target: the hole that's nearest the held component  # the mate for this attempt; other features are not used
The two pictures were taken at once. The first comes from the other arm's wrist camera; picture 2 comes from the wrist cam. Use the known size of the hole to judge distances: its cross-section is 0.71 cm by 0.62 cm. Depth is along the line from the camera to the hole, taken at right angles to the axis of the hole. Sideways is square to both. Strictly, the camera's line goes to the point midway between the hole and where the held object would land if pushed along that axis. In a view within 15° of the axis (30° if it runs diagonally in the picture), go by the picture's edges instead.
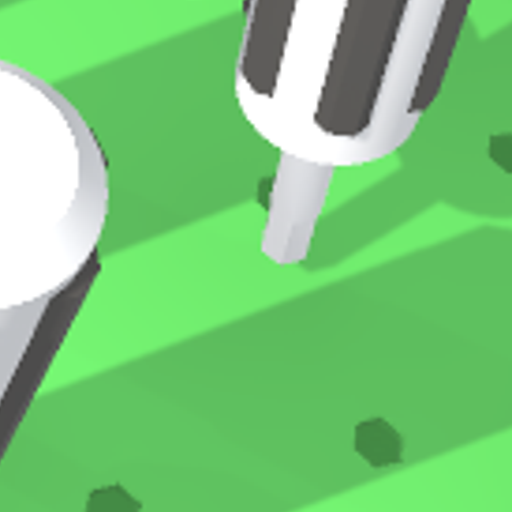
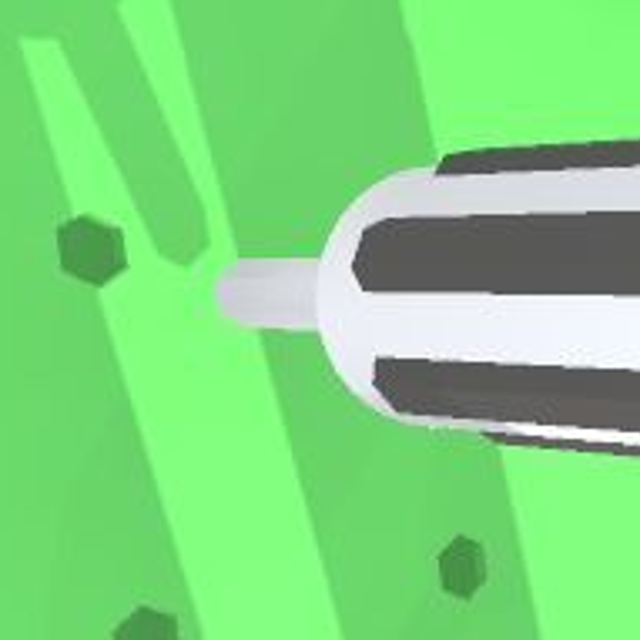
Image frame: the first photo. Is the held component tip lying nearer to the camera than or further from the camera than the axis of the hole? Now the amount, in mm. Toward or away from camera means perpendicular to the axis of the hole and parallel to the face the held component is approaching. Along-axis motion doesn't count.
11 mm nearer

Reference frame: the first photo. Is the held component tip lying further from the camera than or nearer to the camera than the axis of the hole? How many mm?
11 mm nearer

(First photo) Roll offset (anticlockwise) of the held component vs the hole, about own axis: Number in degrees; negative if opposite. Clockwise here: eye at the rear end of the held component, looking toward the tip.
-1

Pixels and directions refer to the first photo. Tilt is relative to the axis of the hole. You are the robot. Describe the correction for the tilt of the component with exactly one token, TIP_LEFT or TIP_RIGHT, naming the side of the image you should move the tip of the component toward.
TIP_LEFT

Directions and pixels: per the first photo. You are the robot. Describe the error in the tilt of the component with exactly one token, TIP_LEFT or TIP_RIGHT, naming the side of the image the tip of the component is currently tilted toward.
TIP_RIGHT
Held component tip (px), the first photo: (283, 246)
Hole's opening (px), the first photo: (281, 196)
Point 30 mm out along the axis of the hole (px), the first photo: (356, 78)
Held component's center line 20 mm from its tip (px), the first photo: (309, 154)
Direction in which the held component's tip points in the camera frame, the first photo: [-0.15, 0.60, 0.79]
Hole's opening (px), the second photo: (94, 247)
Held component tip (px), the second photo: (243, 293)
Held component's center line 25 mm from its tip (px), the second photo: (387, 295)
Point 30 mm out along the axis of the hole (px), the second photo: (303, 203)
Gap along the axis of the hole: 6 mm
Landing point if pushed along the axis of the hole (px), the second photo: (202, 300)
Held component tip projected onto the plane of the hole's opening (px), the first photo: (269, 268)

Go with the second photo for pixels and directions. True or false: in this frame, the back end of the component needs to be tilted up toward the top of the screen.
True
